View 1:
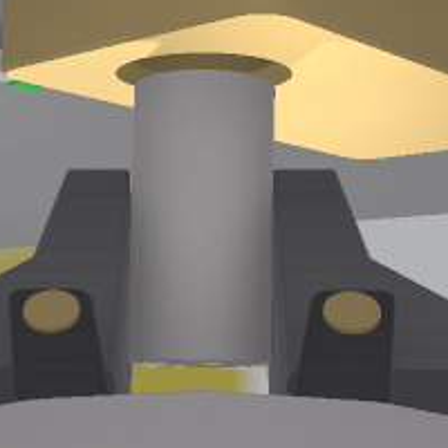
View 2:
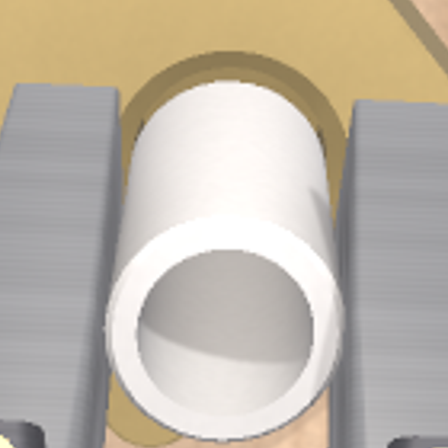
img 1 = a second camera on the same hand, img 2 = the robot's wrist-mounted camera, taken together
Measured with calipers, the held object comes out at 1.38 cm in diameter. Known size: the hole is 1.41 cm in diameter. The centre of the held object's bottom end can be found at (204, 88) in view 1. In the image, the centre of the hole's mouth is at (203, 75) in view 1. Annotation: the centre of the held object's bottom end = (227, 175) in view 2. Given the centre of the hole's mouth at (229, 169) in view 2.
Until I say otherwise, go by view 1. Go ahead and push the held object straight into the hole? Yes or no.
Yes. It's lined up and straight, so slide it straight in.
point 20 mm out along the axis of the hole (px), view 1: (201, 278)
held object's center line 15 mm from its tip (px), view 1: (201, 240)
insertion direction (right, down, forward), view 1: [0.01, -1.00, 0.05]
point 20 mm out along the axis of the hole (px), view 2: (225, 265)
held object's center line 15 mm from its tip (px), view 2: (226, 254)
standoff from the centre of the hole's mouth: 1 mm
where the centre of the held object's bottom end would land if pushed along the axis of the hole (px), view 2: (228, 170)
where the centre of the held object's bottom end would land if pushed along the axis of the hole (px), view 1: (204, 74)
